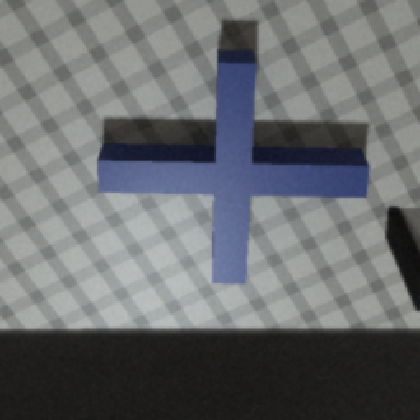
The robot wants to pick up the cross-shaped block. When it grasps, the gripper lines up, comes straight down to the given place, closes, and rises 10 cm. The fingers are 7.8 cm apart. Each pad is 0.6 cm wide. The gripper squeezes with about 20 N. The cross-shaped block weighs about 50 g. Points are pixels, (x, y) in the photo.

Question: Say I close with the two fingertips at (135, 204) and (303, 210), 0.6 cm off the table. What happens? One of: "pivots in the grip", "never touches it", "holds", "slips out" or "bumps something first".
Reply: holds
